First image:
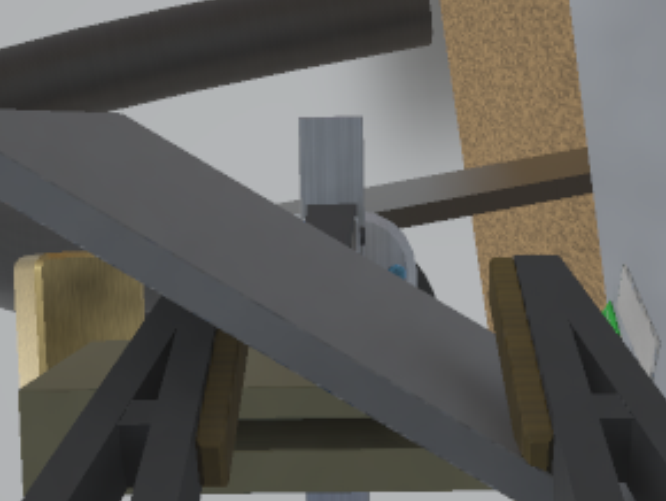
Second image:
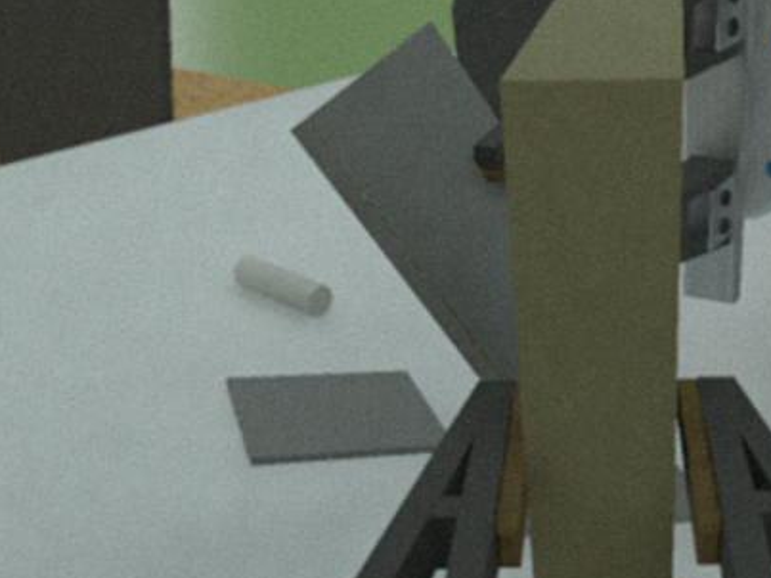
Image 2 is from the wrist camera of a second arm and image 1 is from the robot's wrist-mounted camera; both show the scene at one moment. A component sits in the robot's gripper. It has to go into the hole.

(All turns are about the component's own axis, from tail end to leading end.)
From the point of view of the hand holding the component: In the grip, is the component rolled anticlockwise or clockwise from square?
Clockwise
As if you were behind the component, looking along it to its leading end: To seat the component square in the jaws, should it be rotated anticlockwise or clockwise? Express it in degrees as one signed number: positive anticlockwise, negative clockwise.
32
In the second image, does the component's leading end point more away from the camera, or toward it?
Toward
